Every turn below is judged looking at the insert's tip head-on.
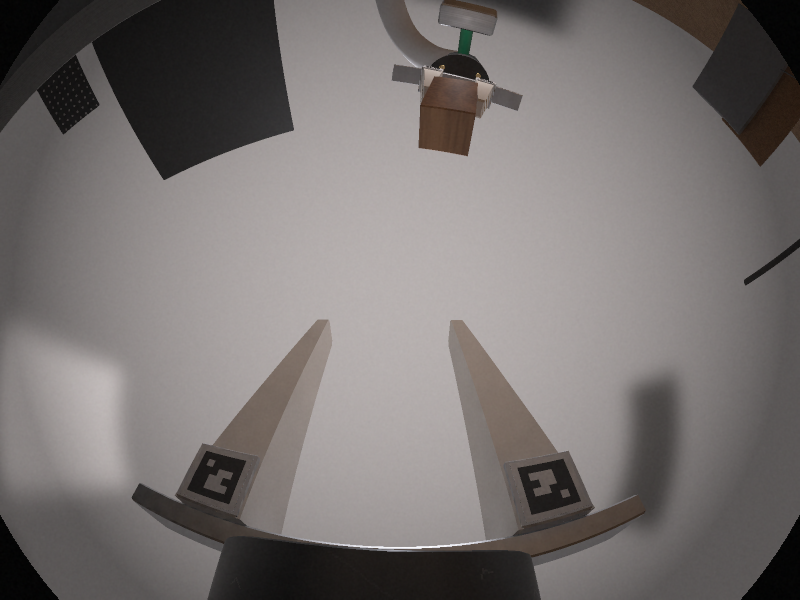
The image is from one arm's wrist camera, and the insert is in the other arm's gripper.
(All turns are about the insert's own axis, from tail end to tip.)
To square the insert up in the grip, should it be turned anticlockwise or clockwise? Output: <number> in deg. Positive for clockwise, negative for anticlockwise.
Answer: 5
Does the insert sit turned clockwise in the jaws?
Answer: no
